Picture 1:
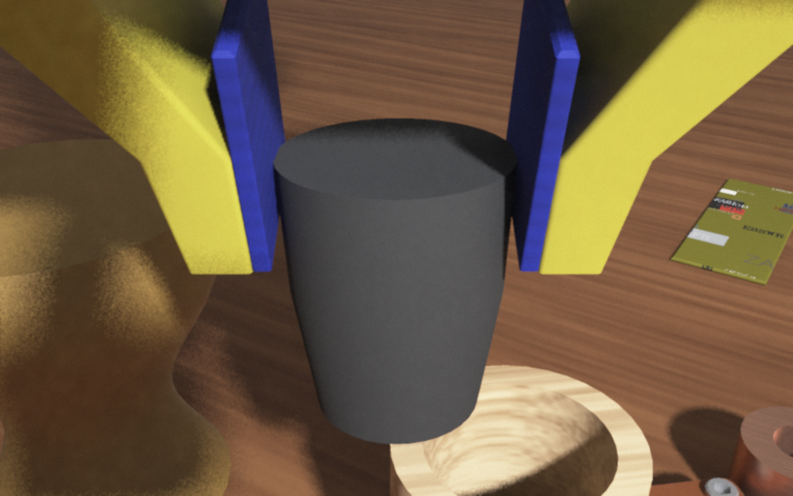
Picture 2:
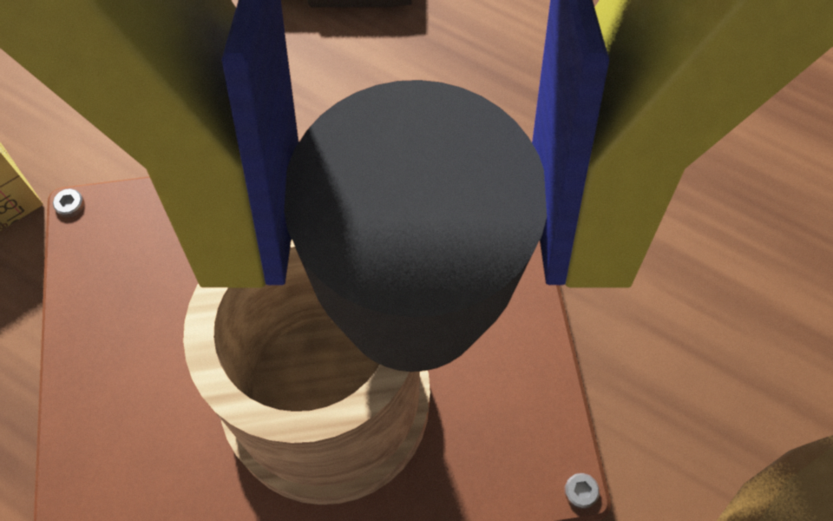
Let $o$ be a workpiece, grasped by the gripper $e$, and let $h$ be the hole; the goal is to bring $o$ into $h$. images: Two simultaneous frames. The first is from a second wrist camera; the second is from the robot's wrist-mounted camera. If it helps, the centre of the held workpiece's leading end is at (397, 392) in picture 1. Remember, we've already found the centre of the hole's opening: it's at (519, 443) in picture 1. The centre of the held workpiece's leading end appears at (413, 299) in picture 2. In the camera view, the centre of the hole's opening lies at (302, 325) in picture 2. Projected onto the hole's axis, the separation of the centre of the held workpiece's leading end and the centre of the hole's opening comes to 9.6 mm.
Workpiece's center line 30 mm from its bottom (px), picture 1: (395, 187)
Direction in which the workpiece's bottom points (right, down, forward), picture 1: [0.01, 0.90, 0.44]
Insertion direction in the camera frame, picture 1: [0.00, 0.88, 0.48]
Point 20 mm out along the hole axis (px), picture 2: (284, 272)
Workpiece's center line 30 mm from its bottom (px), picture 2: (415, 208)
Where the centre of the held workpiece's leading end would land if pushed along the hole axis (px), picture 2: (413, 322)
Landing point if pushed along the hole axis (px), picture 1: (397, 445)
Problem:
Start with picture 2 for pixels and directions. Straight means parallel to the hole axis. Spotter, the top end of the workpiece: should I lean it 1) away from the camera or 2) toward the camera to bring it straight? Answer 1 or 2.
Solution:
1
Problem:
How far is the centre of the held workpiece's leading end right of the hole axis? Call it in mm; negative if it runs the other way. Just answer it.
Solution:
17.1
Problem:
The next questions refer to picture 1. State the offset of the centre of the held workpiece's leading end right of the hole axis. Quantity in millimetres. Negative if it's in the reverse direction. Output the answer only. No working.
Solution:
-17.2
